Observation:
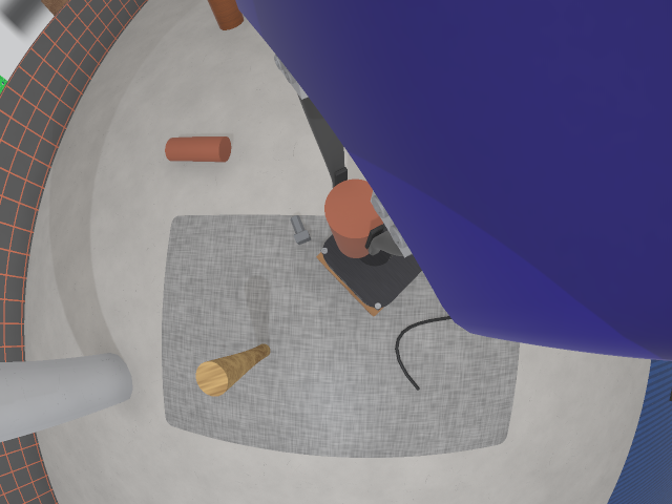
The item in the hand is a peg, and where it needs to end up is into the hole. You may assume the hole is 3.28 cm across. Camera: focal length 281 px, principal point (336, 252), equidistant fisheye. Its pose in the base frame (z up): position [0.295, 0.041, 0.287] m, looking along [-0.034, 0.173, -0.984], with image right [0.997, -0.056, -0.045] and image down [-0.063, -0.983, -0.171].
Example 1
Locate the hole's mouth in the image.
(374, 245)
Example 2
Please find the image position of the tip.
(356, 238)
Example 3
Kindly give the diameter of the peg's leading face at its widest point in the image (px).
40
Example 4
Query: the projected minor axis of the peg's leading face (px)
39
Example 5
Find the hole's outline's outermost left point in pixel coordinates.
(354, 246)
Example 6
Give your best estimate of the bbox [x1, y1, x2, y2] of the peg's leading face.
[336, 219, 375, 258]
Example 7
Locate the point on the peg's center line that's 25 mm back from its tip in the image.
(356, 231)
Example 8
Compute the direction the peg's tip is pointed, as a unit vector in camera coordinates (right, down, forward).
[0.07, 0.14, 0.99]
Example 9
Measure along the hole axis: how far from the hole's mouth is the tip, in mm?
Hard to tell when looking along the axis: roughly 0 to 15 mm. A look from the side would settle it.
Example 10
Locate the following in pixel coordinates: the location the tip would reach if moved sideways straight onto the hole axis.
(374, 245)
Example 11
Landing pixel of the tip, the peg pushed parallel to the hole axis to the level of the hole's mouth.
(356, 239)
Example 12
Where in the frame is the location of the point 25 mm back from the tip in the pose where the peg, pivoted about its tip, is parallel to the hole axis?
(357, 230)
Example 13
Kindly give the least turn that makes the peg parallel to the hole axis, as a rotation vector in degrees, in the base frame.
[-2, 2, 0]
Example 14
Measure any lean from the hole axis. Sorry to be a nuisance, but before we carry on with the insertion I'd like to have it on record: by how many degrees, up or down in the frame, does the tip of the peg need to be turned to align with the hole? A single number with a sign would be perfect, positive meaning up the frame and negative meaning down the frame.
-2°
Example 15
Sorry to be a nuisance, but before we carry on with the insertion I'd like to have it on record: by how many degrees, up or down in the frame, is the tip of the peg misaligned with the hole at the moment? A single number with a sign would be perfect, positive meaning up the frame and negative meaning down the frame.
+2°
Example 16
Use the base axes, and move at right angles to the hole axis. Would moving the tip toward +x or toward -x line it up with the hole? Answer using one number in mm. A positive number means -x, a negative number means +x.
-14.6
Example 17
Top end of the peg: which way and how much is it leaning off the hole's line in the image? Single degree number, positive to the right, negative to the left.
-2°
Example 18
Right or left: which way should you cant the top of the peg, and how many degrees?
Right, 2 degrees
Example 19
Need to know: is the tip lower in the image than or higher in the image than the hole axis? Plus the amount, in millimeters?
5.7 mm higher
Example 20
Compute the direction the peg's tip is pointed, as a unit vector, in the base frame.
[0.03, 0.03, -1.00]
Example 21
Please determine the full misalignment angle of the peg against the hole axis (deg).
2
